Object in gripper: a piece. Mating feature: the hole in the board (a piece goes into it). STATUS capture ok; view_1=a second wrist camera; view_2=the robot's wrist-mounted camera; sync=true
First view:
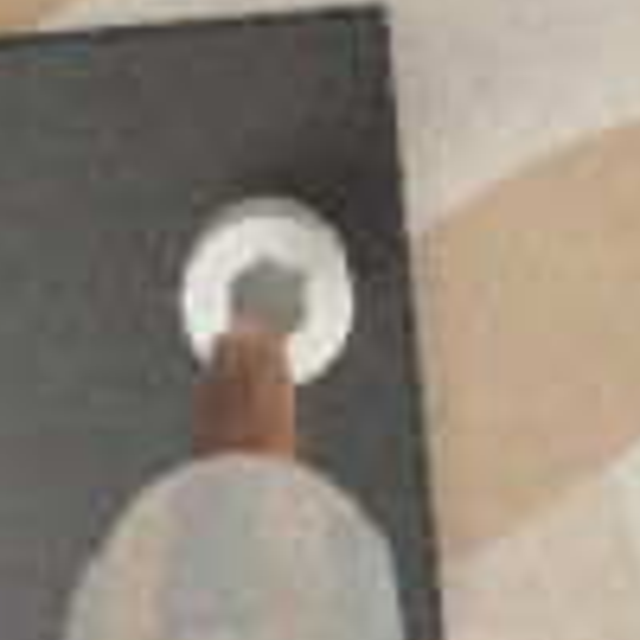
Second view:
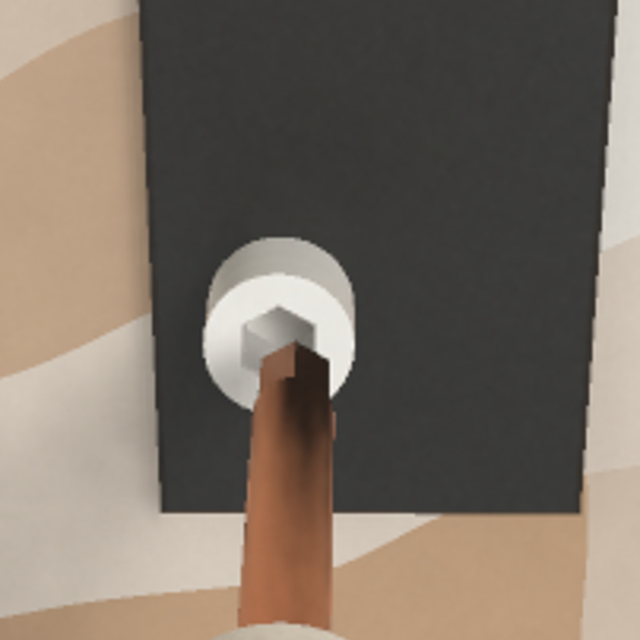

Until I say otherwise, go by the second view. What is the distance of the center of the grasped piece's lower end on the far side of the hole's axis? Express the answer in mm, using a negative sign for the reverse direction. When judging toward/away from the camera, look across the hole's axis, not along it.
-2.4

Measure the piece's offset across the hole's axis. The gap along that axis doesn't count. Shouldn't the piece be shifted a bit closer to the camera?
No

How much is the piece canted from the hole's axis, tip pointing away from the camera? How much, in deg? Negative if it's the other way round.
0

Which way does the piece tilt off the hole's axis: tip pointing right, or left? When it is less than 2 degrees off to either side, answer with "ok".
ok
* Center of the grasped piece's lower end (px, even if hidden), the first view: x=248, y=357
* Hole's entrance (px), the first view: x=267, y=302
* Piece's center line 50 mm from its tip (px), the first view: x=245, y=512
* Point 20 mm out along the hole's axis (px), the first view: x=268, y=349
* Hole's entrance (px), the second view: x=278, y=346
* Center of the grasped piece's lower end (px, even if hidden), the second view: x=294, y=375
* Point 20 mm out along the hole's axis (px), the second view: x=274, y=421
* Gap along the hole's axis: 13.0 mm
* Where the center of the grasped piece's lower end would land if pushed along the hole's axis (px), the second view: x=296, y=327
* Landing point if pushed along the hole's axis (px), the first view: x=249, y=326

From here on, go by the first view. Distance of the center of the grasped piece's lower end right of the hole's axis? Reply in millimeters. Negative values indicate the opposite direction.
-1.9

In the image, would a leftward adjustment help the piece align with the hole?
No
